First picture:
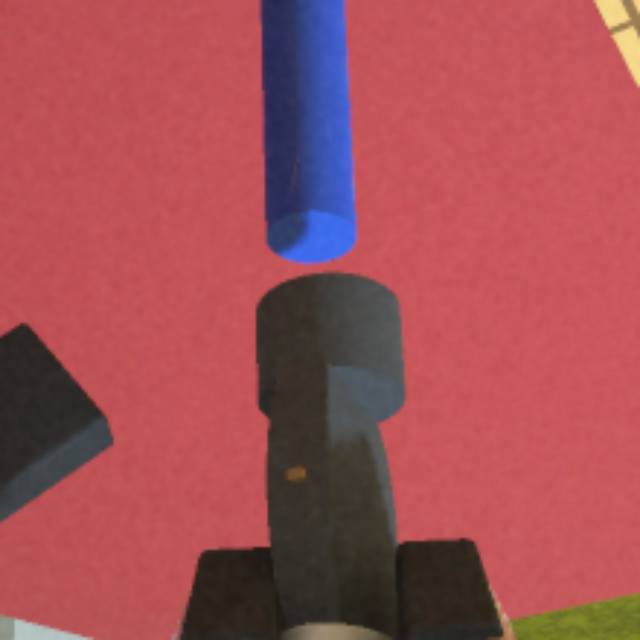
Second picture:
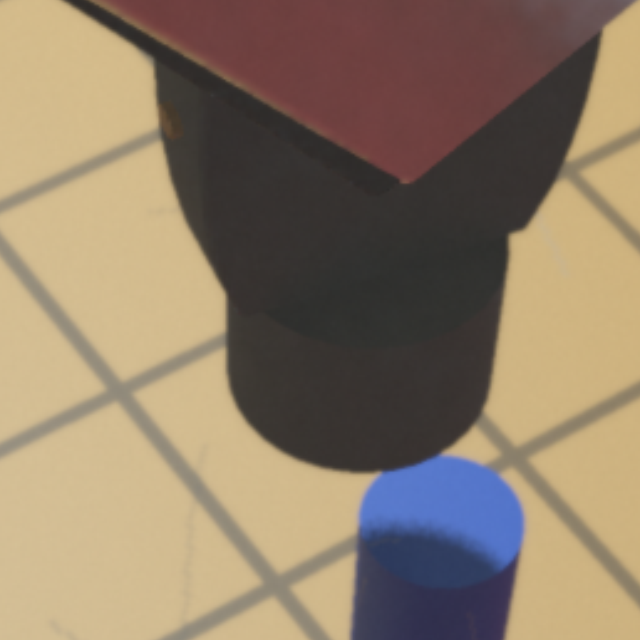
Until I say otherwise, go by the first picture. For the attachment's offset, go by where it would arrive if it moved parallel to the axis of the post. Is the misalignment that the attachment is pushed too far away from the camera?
No

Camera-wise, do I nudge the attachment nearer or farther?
farther

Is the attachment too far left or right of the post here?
right

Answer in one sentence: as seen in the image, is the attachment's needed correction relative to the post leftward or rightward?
Its needed correction is leftward.

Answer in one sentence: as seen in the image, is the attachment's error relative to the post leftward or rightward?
Its error is rightward.
